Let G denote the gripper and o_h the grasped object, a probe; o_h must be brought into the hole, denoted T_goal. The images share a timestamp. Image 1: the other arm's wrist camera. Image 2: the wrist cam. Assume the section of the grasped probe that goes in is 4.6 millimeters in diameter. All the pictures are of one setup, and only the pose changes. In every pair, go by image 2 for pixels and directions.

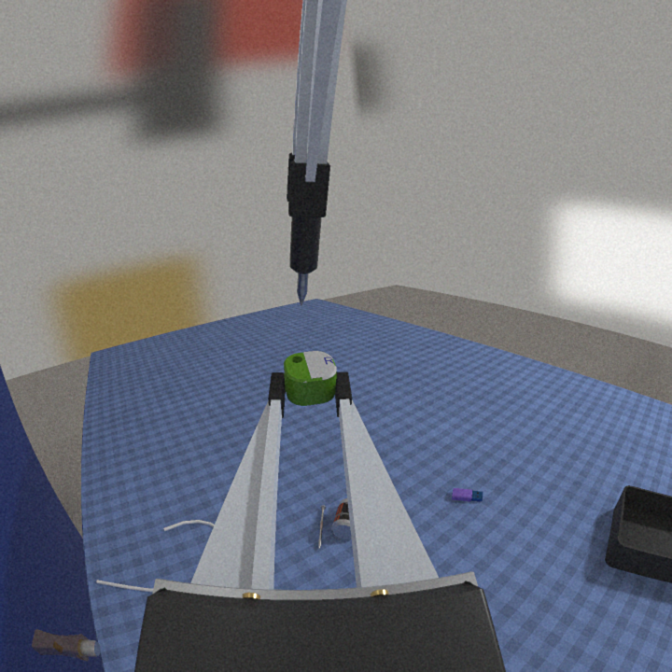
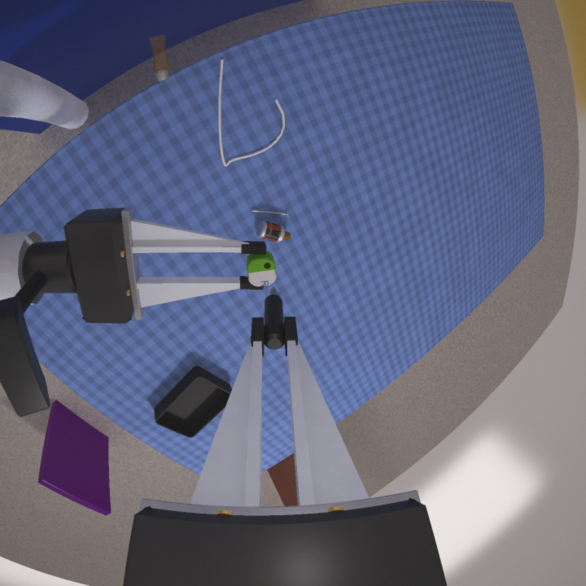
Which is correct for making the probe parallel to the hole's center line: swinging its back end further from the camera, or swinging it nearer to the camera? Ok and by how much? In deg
nearer, 2 degrees
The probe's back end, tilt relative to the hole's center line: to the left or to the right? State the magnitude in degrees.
left, 5 degrees
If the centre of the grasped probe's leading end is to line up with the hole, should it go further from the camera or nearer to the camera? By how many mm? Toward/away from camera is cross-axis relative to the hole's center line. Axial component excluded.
nearer, 3 mm
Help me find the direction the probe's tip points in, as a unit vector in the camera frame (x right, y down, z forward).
[-0.06, -0.56, 0.83]

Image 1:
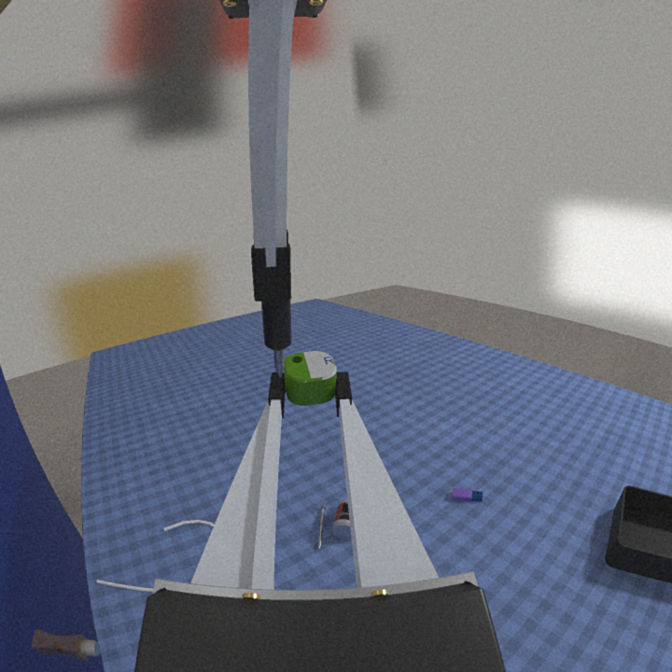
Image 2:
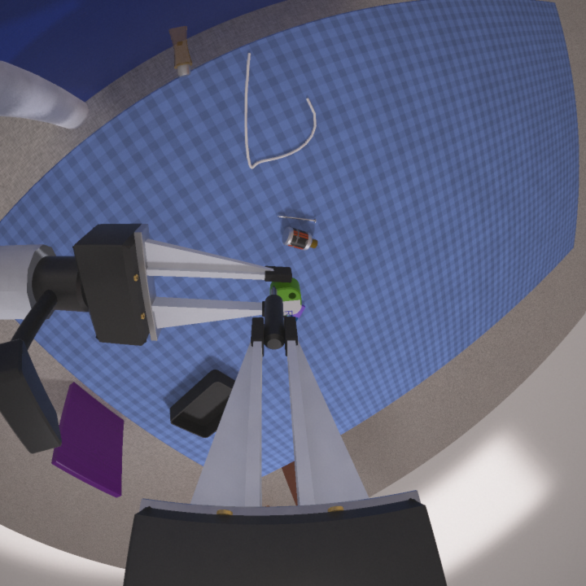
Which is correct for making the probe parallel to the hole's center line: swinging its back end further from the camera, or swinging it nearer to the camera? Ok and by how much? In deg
0 degrees
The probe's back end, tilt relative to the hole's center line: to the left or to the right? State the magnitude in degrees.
0 degrees
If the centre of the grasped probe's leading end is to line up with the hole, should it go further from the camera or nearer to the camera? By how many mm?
further, 9 mm
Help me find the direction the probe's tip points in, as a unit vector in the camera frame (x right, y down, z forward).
[-0.05, -0.56, 0.83]

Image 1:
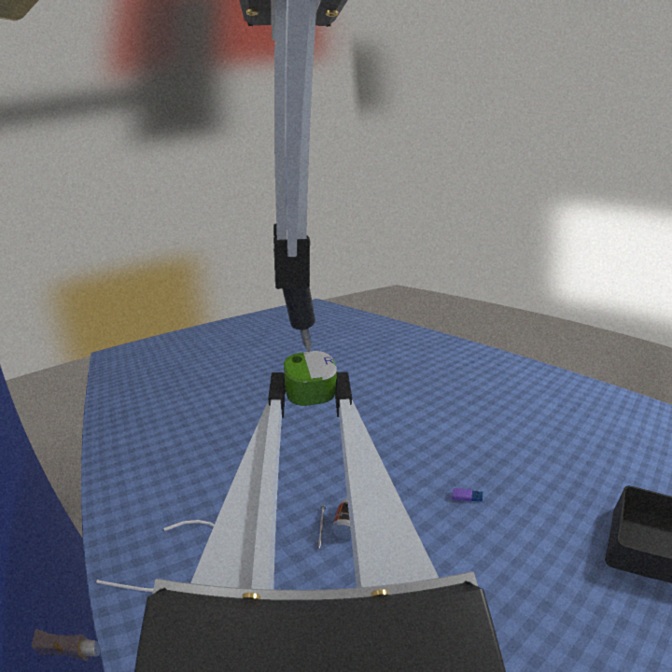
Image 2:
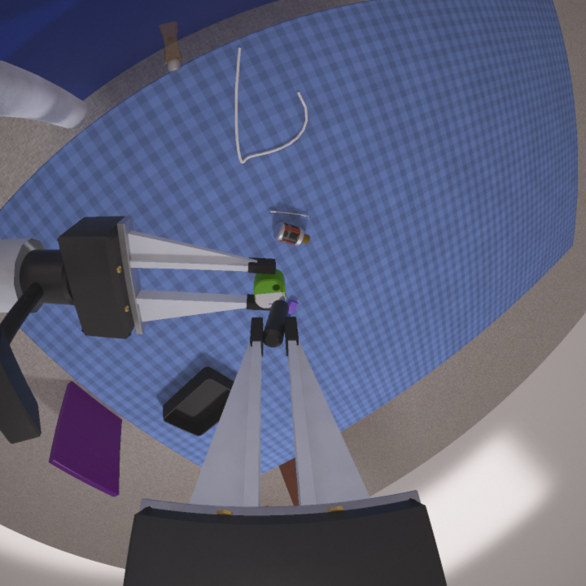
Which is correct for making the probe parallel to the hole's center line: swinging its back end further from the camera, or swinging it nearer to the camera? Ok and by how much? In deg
further, 10 degrees
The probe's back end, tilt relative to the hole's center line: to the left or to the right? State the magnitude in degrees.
left, 7 degrees
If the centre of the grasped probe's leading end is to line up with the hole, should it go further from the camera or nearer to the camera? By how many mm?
nearer, 7 mm
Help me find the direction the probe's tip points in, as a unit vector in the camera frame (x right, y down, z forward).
[0.08, -0.41, 0.91]

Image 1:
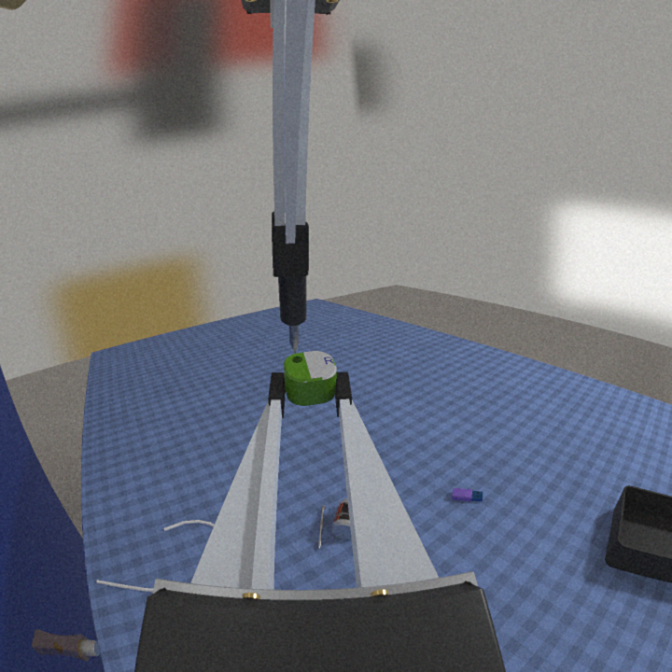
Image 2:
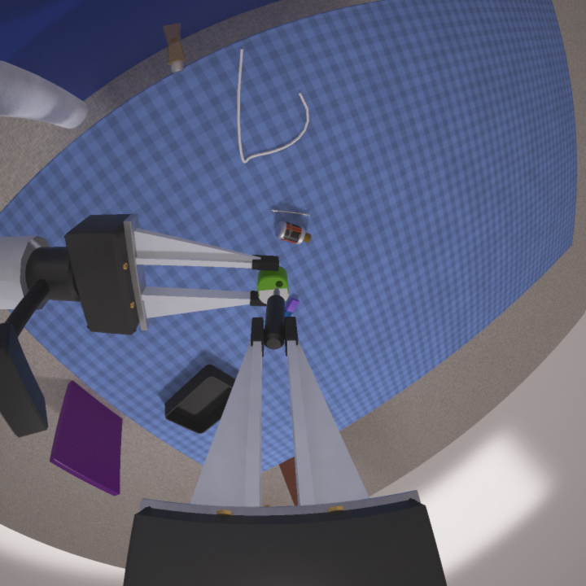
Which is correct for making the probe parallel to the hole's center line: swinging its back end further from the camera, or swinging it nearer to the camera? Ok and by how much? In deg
further, 1 degree
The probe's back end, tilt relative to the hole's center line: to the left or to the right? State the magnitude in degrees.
left, 3 degrees
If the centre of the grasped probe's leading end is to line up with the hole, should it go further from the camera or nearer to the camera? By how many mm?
further, 1 mm
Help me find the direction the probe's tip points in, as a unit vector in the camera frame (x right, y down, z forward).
[-0.01, -0.55, 0.84]

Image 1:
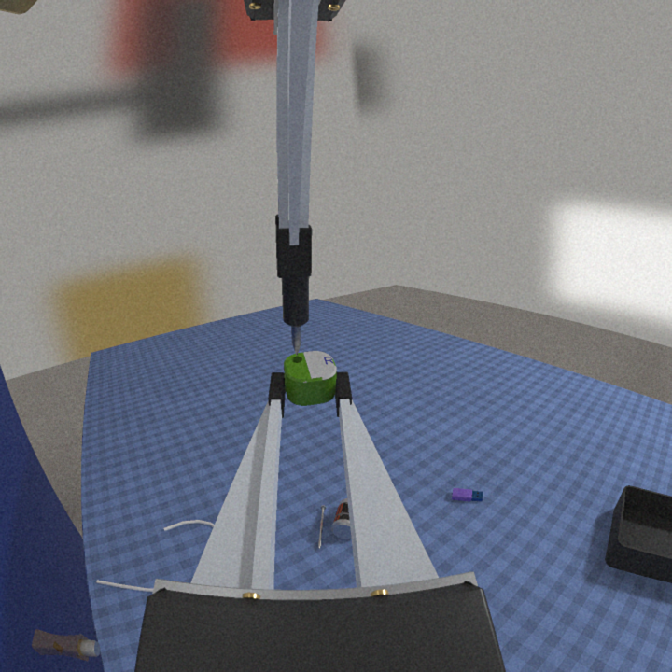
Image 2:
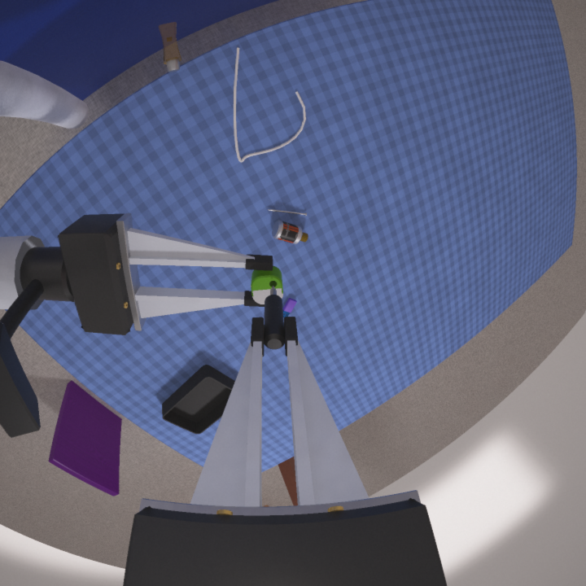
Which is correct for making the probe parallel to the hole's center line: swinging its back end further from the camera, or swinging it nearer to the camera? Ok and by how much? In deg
0 degrees
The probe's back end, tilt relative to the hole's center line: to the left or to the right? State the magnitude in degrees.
0 degrees
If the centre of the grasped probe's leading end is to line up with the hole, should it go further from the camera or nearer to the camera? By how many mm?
0 mm
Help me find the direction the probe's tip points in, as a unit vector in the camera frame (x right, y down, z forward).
[-0.06, -0.56, 0.83]

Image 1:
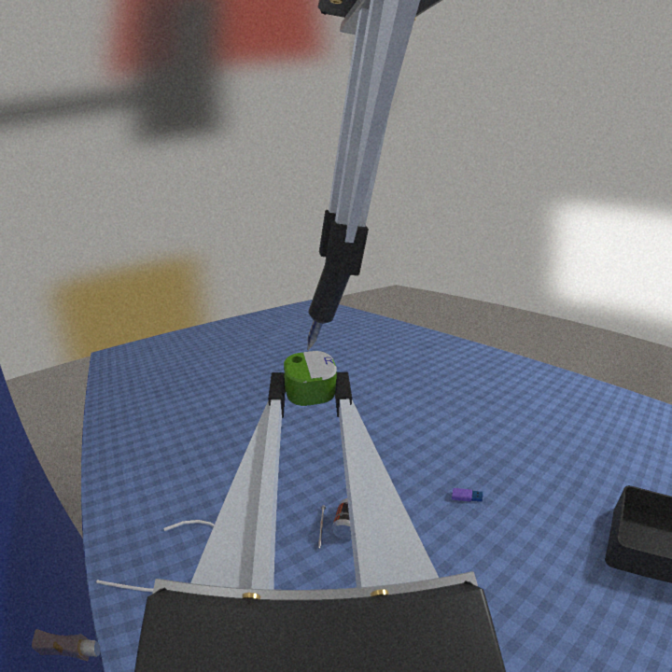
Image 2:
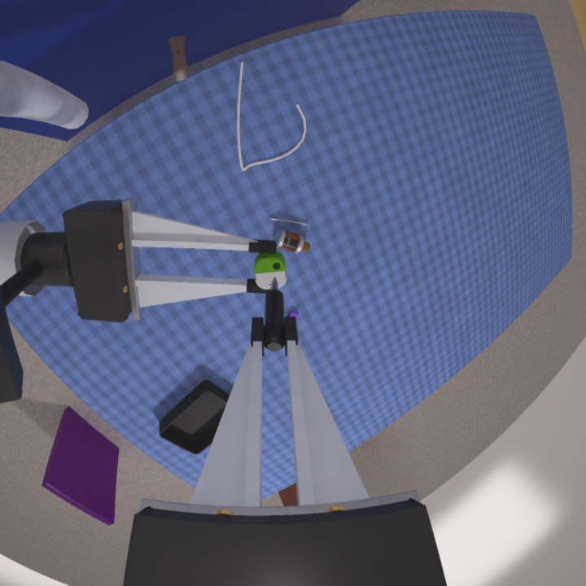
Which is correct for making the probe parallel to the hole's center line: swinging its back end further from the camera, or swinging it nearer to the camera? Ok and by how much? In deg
nearer, 17 degrees
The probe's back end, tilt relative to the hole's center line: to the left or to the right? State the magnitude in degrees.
left, 2 degrees
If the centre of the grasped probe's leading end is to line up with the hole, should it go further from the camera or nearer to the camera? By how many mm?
nearer, 5 mm
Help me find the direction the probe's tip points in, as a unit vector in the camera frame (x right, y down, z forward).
[-0.03, -0.69, 0.72]
